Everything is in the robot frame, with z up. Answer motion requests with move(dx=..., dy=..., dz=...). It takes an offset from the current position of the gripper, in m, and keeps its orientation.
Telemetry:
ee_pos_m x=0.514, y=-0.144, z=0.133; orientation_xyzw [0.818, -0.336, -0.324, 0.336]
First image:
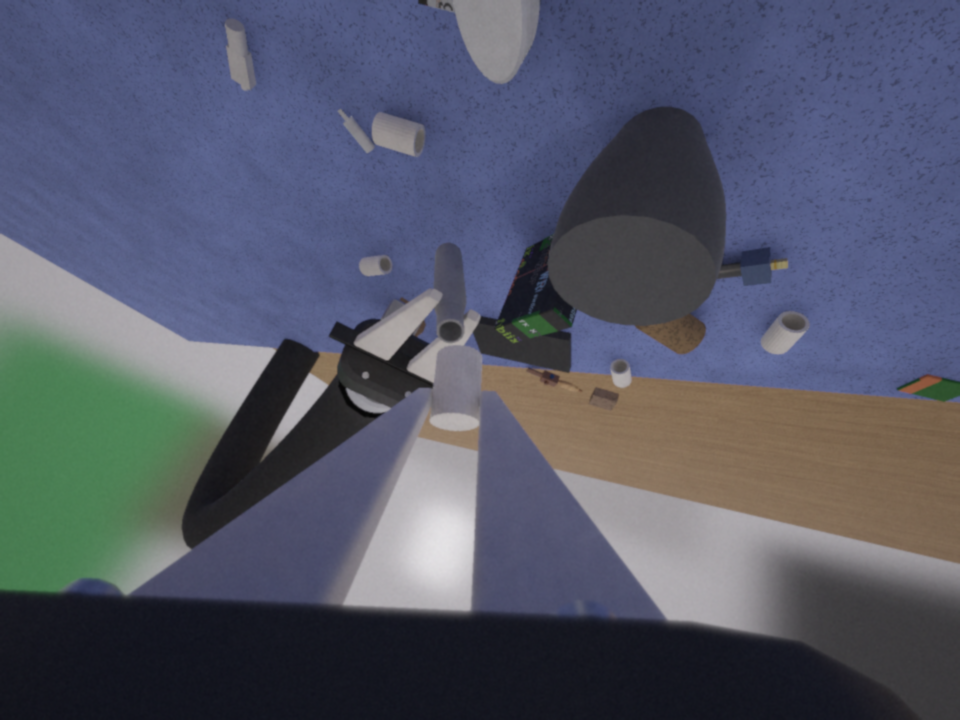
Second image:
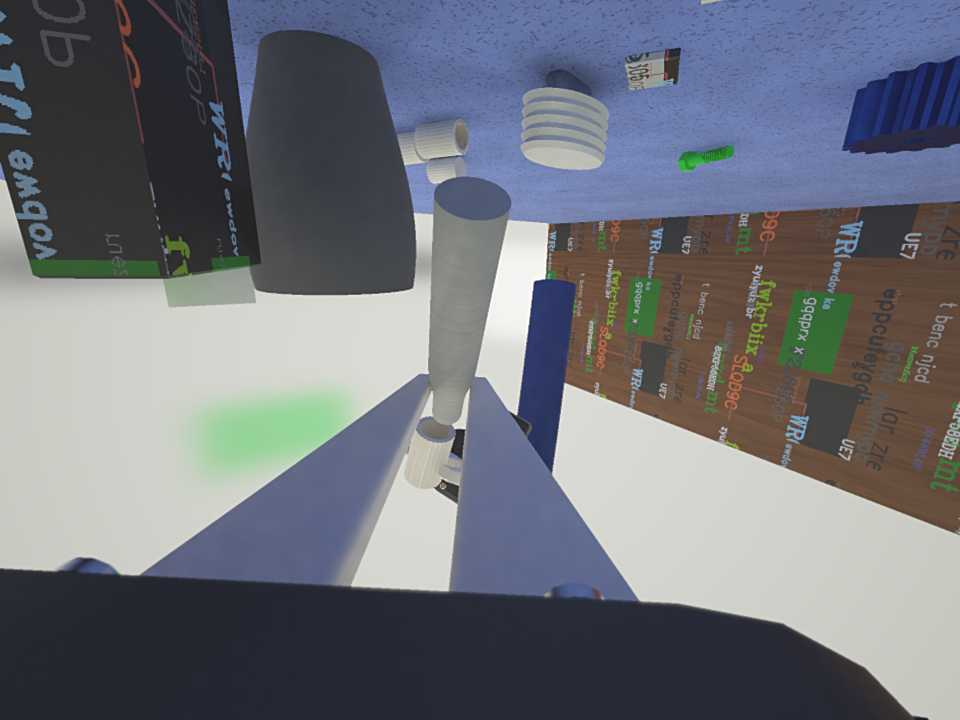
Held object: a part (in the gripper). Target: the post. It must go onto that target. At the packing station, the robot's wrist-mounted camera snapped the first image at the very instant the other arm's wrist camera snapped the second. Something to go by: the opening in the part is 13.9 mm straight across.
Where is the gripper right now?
x=0.514, y=-0.144, z=0.133

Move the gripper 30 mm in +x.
move(dx=0.030, dy=0.000, dz=0.000)
